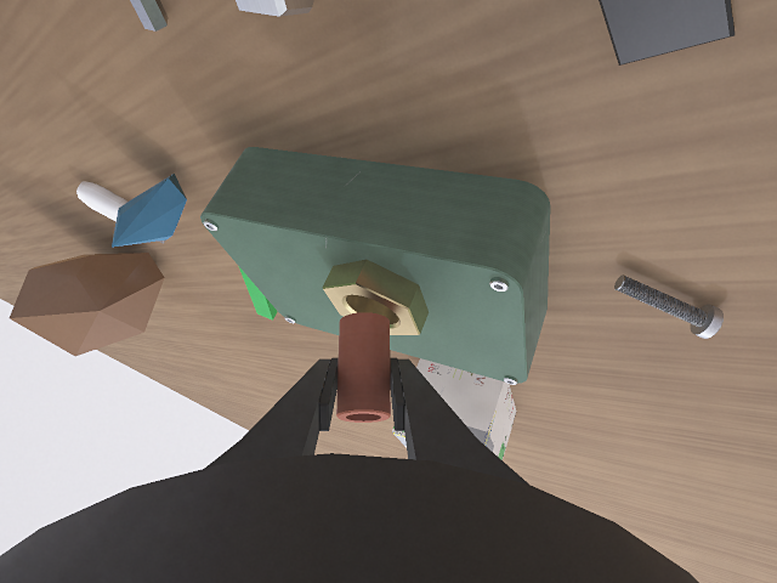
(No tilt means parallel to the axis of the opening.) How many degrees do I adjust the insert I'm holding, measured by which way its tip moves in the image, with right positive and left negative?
21.9°
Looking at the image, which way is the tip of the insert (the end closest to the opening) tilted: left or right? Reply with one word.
left
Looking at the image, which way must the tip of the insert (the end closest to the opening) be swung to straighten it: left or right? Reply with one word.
right
